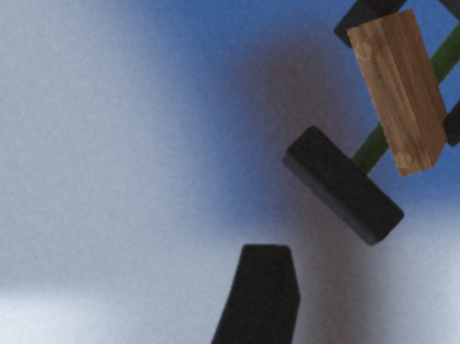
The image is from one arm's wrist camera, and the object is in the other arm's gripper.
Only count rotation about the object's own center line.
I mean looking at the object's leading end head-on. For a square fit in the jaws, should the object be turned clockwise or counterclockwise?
Counterclockwise
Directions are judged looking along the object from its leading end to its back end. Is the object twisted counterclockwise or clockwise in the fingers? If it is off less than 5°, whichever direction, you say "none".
Clockwise
